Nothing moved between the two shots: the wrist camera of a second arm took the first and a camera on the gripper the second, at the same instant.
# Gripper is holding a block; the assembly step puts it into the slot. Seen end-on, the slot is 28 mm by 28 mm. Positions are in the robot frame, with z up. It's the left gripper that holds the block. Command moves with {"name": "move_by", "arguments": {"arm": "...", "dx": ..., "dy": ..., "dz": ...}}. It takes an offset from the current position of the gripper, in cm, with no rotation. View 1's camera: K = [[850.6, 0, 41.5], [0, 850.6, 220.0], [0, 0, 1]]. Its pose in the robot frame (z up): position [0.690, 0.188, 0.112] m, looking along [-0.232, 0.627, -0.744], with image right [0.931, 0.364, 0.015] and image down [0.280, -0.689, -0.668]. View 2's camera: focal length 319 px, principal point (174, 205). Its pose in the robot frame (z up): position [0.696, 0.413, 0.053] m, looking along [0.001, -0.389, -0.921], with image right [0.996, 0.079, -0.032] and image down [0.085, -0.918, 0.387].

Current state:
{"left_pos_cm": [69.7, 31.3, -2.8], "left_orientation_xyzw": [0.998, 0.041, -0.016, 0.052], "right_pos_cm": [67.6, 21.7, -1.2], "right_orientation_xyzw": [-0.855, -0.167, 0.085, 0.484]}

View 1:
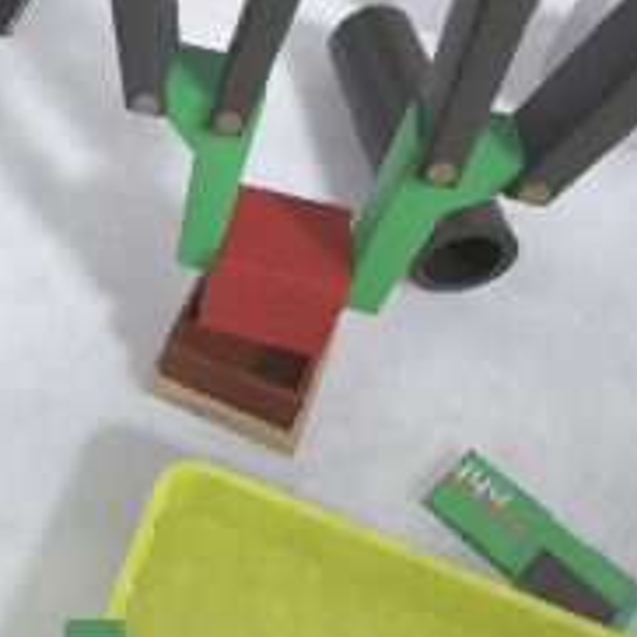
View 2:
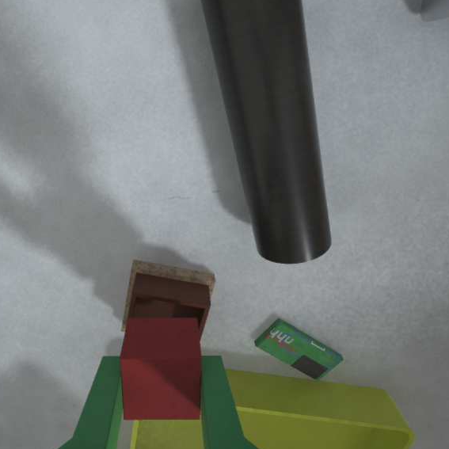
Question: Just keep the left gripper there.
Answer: {"name": "move_by", "arguments": {"arm": "left", "dx": 0.0, "dy": 0.0, "dz": 0.0}}
